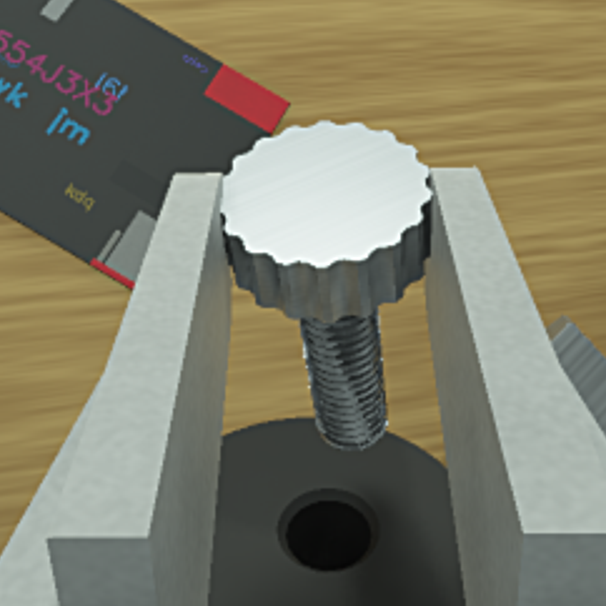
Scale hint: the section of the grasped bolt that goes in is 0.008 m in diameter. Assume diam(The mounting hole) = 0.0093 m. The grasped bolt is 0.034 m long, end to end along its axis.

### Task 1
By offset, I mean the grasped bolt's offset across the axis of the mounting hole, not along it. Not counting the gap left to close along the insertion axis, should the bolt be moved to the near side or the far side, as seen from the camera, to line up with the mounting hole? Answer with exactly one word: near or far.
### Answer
near
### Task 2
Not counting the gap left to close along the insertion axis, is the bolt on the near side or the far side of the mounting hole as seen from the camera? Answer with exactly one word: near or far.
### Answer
far
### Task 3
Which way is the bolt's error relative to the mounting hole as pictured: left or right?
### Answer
Right
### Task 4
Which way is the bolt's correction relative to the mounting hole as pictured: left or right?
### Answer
Left
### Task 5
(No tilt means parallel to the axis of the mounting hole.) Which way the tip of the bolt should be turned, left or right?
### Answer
It should be turned to the left.
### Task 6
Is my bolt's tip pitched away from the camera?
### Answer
Yes.
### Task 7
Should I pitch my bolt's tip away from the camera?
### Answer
No.
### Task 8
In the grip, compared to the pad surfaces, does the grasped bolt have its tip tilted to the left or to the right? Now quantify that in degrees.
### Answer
4.1° right
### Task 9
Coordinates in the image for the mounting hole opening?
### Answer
(328, 528)
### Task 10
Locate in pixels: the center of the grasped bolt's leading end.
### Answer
(351, 422)
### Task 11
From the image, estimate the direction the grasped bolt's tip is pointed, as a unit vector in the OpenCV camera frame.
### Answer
[0.12, 0.78, 0.61]
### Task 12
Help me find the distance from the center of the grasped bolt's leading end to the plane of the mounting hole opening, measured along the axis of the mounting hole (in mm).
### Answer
10
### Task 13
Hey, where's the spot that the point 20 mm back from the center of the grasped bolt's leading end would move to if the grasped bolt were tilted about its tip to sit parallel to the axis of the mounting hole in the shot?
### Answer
(346, 274)
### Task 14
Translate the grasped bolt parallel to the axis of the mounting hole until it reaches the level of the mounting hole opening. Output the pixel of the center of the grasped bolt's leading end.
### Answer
(354, 488)
